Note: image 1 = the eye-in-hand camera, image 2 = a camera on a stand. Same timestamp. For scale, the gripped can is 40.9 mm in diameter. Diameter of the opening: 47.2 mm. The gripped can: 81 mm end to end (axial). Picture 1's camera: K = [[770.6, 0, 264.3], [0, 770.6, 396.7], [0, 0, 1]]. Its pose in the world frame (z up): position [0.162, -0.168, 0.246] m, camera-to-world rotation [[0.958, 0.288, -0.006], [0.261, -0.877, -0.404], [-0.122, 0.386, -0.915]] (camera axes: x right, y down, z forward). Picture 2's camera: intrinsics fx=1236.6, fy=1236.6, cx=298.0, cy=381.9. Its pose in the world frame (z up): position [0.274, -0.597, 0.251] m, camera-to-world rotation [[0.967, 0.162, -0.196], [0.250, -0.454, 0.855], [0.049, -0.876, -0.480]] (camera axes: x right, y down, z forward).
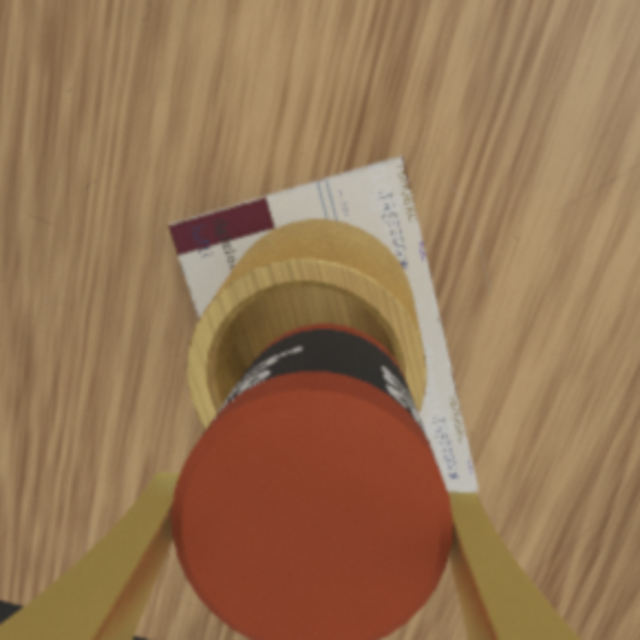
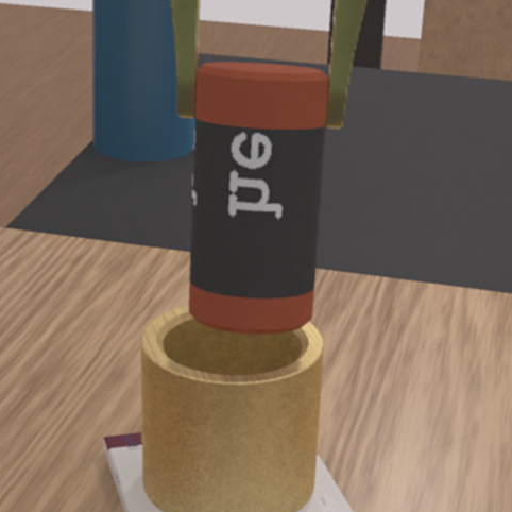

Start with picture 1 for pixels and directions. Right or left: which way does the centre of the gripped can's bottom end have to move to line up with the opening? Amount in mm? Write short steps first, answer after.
Leading end at (324, 405), opening at (304, 378)
Gap along the axis ≈ 9.5 mm
Pushed straight in, it lands at (326, 391)
Its miss has a component of 23.6 px right
Scale that way ≈ 3.93 px/mm
Offset = 23.6 / 3.93 = 6.0 mm
So: Left, 6.0 mm
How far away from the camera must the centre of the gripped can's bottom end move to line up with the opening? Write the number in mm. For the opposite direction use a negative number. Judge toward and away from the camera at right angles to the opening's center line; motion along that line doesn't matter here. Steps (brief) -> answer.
Picture 1: leading end at (324, 405), opening at (304, 378)
Picture 2: leading end at (250, 318), opening at (232, 339)
Let g be the gap along the axis, d the offset away from picture 1's camera, and s the offset to the right in picture 1
s ≈ 6.0 mm
In picture 1 it looks 5.5 mm out along the axis: 0.37 g + 0.93 d - 0.04 s = 5.5
In picture 2 it looks 7.0 mm out along the axis: 0.89 g - 0.45 d - 0.07 s = 7.0
Solving: g = 9.5 mm, d = 2.4 mm
So: -2.4
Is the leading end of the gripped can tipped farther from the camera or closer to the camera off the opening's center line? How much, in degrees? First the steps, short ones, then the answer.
Leading end at (324, 405)
50 mm back along its center line: (316, 467)
If it were straight, that would be at (311, 513)
The difference has a component of 43.1 px closer to the camera
At about 4.77 px/mm, that's 43.1 / 4.77 = 9.0 mm
Its rear end leans asin(9.0 / 50) = 10° that way, so its leading end points farther from the camera
So: Farther, 10°
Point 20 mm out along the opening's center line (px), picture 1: (298, 410)
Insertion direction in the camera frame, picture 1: [0.12, -0.39, 0.91]
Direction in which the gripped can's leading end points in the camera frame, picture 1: [0.10, -0.21, 0.97]
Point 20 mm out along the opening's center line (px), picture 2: (234, 284)
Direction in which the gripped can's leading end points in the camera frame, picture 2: [-0.06, 0.95, 0.31]
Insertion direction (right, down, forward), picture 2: [-0.05, 0.88, 0.48]
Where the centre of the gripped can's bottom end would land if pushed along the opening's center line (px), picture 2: (249, 344)
